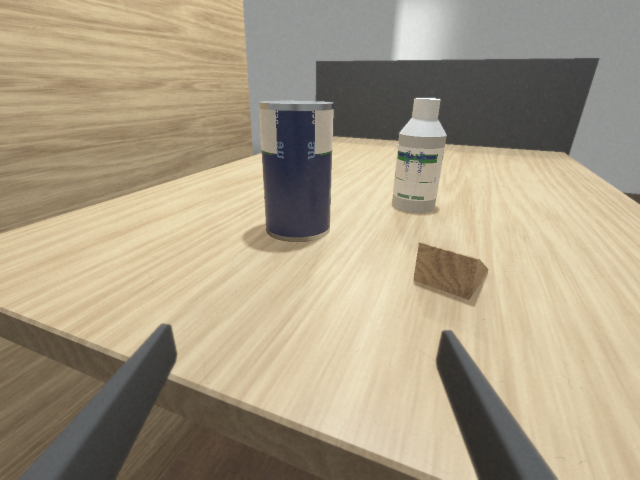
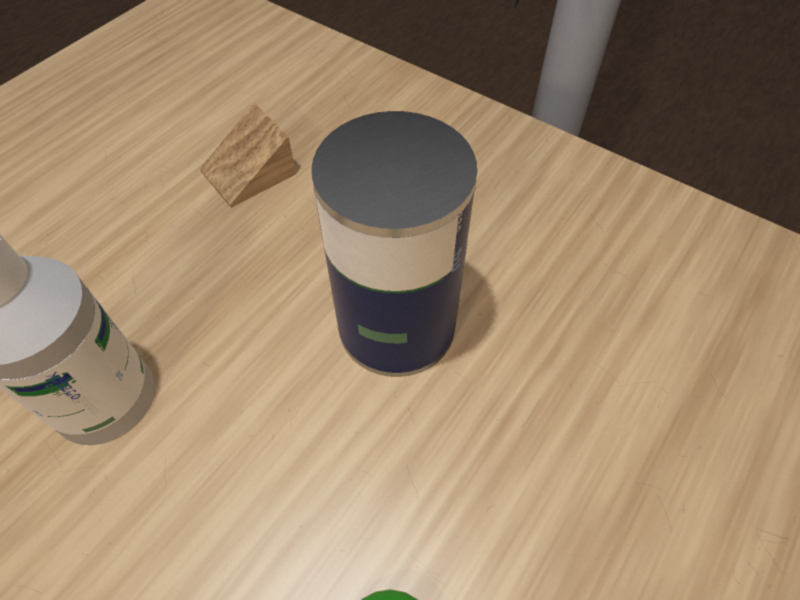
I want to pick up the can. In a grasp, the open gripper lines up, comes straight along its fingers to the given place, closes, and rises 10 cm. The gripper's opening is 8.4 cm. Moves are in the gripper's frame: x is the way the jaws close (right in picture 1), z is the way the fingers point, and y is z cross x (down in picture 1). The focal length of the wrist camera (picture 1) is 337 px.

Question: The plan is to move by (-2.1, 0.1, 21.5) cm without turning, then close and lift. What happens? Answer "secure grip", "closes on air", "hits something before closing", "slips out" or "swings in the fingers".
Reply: slips out

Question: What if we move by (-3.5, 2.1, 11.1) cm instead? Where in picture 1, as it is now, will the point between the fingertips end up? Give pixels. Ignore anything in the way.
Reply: (261, 247)

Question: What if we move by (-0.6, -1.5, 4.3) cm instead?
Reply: (296, 242)

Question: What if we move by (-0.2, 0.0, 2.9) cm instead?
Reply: (306, 292)

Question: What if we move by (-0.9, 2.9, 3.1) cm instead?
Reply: (290, 346)

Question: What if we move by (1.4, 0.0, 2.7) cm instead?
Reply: (345, 295)

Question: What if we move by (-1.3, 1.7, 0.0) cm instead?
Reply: (267, 381)

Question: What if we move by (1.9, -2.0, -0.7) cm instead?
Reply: (374, 307)

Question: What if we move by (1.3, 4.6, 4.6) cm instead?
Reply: (337, 351)
